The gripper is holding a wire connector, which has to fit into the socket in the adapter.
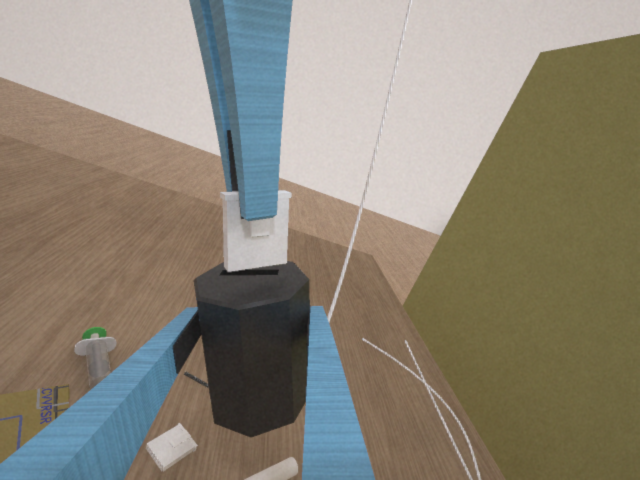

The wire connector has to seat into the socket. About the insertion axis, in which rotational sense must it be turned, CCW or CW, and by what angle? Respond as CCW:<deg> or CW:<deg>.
CW:30
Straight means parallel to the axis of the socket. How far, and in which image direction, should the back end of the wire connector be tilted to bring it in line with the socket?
4° to the left
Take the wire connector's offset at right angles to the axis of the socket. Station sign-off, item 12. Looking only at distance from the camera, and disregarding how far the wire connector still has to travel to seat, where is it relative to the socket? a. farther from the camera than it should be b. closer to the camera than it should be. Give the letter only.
b
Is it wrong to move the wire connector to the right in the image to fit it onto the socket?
Yes
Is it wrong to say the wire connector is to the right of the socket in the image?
No
